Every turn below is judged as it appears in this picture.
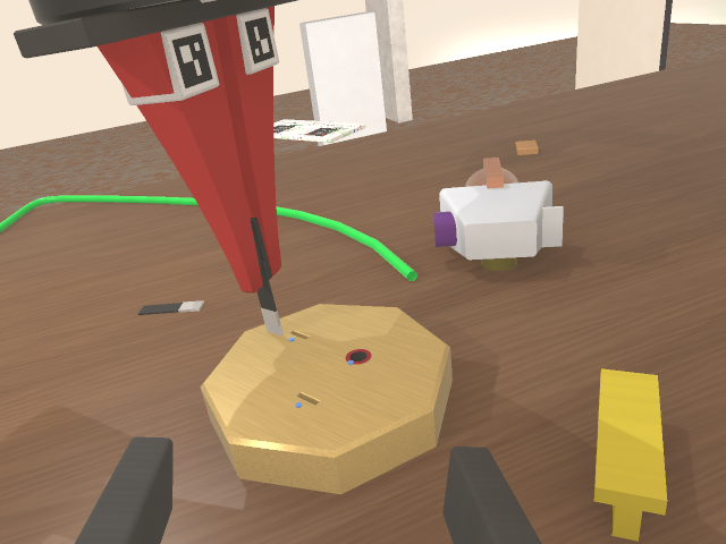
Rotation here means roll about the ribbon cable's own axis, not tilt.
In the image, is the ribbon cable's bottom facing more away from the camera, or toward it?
away

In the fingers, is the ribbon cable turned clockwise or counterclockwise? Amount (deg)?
clockwise, 13°

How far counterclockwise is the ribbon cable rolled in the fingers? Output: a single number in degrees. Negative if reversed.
-13
